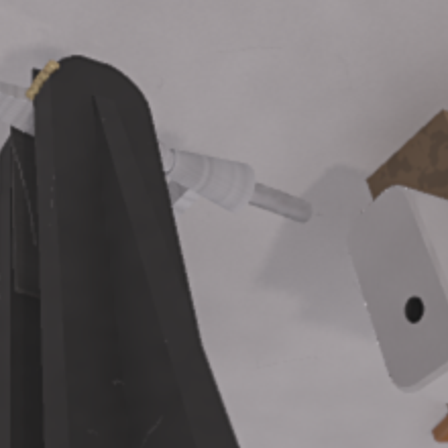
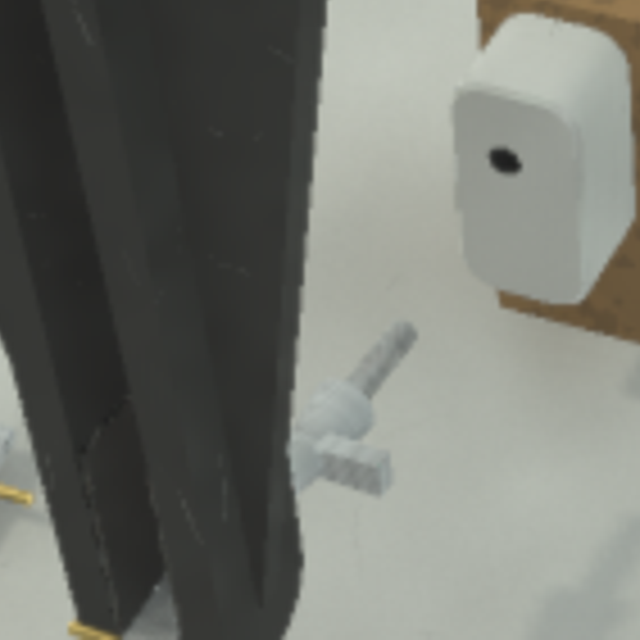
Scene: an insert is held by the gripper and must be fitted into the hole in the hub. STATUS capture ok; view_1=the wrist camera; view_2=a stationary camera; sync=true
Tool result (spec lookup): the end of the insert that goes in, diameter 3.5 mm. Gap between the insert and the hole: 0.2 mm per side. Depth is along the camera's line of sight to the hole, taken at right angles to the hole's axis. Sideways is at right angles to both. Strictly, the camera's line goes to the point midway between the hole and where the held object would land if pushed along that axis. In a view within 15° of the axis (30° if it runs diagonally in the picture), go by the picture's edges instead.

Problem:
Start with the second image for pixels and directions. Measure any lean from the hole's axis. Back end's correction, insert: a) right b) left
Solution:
a

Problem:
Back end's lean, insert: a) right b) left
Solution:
b
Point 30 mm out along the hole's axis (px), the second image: (384, 335)
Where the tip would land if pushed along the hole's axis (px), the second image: (482, 217)
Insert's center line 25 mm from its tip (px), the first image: (169, 162)
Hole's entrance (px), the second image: (504, 161)
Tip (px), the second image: (404, 330)

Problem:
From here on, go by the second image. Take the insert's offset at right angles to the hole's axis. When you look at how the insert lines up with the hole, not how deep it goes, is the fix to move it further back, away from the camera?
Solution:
No

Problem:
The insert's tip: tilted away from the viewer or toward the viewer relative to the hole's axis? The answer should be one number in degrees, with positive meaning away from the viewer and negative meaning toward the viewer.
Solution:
-2

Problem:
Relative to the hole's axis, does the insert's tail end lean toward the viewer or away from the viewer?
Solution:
Away
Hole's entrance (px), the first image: (414, 309)
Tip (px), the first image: (304, 212)
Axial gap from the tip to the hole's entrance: 20 mm
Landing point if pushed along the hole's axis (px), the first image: (408, 243)
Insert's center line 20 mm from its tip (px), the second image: (308, 452)
